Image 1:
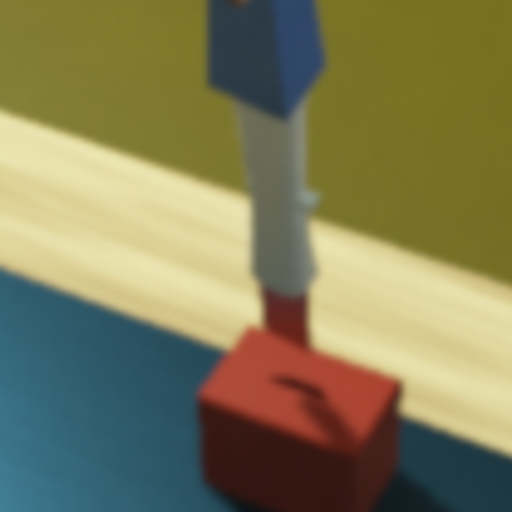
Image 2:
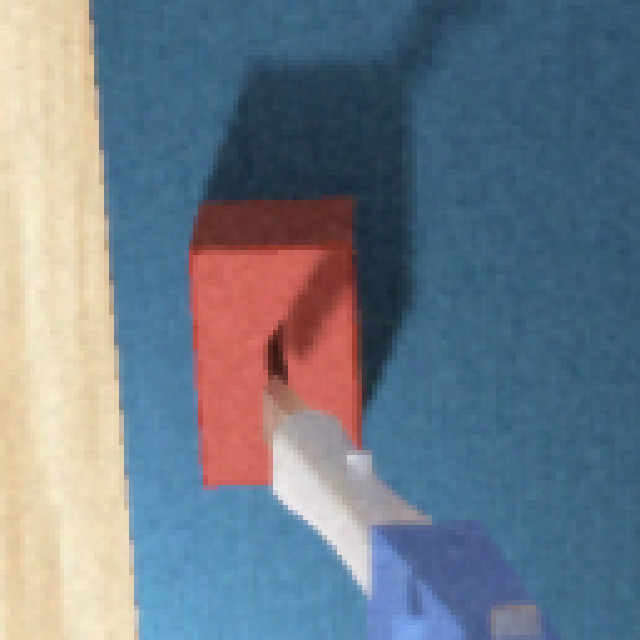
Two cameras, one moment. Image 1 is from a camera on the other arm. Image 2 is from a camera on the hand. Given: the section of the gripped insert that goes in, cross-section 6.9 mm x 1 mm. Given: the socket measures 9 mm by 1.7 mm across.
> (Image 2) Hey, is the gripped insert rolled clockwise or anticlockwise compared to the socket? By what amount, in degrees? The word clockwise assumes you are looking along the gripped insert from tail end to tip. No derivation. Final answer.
clockwise, 5°
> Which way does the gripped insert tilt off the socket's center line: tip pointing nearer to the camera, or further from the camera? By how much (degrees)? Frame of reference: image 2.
further, 6°
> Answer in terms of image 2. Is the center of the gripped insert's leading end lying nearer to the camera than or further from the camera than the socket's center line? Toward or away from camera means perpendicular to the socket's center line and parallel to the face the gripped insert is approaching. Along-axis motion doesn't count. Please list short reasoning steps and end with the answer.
Image 2: tip at [268, 413], socket at [276, 368]
Image 1: tip at [289, 338], socket at [300, 386]
Let g be the gap along the axis, d the offset away from image 2's camera, and s the offset to the right in image 2
s ≈ -0.3 mm
In image 2 it looks 3.8 mm out along the axis: 0.3 g + 0.95 d = 3.8
In image 1 it looks 5.5 mm out along the axis: 0.68 g + 0.42 d - 0.6 s = 5.5
Solving: g = 6.6 mm, d = 1.9 mm
Answer: further
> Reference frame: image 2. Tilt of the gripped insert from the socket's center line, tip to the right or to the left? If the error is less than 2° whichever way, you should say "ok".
left
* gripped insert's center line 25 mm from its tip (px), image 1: [279, 218]
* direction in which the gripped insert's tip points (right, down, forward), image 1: [0.04, 0.34, 0.94]
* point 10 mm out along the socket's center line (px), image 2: [272, 405]
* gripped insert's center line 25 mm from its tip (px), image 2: [339, 492]
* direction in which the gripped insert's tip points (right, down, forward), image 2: [-0.29, -0.26, 0.92]
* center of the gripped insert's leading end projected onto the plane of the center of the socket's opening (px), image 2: [271, 388]
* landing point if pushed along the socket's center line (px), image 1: [289, 378]
